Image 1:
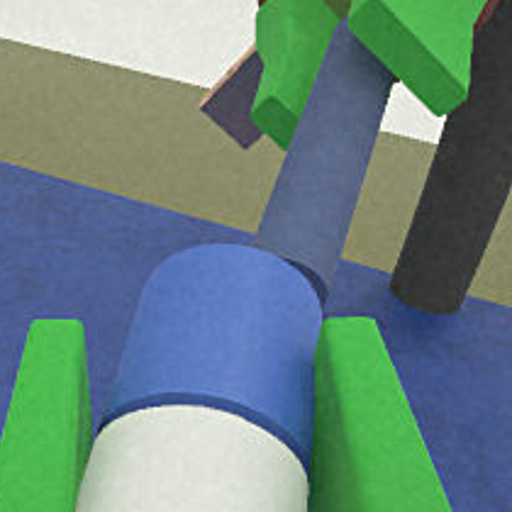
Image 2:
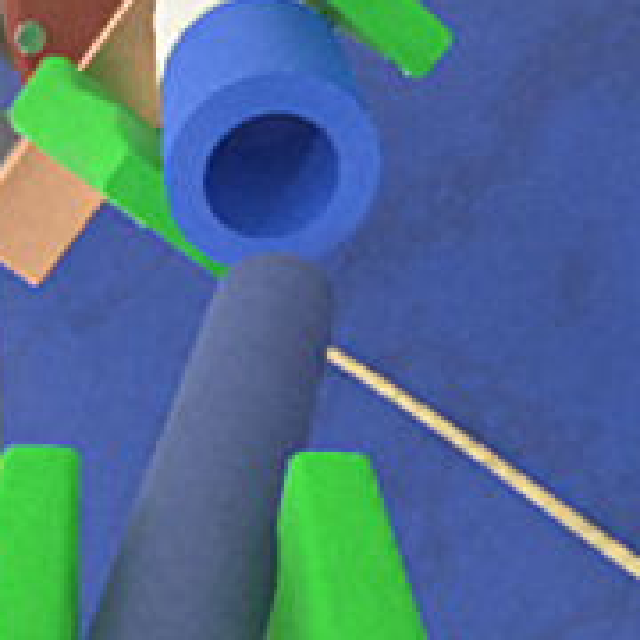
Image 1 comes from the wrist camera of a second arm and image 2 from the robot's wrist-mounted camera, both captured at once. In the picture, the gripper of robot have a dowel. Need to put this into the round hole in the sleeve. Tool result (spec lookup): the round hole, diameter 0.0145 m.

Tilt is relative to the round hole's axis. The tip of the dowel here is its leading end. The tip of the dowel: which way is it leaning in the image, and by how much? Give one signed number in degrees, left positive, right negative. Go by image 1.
8°
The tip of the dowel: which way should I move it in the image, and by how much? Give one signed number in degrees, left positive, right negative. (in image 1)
-8°
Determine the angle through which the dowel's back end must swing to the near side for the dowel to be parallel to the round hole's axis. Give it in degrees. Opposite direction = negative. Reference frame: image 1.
-12
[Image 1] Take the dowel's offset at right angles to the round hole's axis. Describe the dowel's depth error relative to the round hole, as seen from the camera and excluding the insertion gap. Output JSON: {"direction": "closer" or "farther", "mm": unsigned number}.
{"direction": "farther", "mm": 4.8}
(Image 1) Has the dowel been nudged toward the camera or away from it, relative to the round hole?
Away from it
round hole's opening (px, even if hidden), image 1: [229, 316]
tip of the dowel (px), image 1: [282, 287]
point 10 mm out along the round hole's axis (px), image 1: [239, 266]
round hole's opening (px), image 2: [271, 178]
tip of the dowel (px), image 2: [274, 306]
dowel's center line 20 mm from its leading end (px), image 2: [240, 421]
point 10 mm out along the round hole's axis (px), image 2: [280, 223]
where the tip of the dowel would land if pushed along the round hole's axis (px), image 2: [263, 244]
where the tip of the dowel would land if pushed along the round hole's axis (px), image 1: [274, 350]
